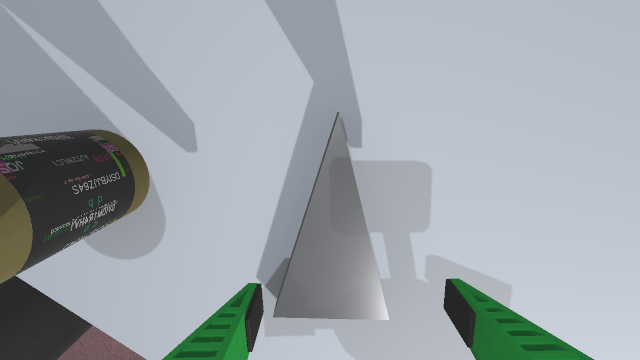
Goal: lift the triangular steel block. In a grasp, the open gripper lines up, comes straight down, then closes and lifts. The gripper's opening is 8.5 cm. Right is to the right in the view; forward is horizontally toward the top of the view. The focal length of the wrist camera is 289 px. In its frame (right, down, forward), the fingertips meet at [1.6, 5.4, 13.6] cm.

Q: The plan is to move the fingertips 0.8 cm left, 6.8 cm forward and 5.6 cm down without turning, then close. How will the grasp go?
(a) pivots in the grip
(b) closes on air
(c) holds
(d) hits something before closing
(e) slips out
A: a

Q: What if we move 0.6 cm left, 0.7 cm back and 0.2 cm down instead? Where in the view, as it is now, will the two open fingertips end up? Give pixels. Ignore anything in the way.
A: [252, 306] and [428, 303]

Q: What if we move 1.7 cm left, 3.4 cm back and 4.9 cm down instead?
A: [254, 294] and [382, 291]

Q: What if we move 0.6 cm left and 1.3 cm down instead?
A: [256, 281] and [423, 278]

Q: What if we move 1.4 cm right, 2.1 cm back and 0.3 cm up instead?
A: [293, 340] and [472, 337]

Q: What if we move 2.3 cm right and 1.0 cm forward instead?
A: [311, 278] and [496, 274]

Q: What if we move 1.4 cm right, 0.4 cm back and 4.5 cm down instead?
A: [299, 257] and [436, 254]

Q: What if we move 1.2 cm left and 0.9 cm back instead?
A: [239, 314] and [417, 310]

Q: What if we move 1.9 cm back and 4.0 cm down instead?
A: [276, 283] and [414, 280]
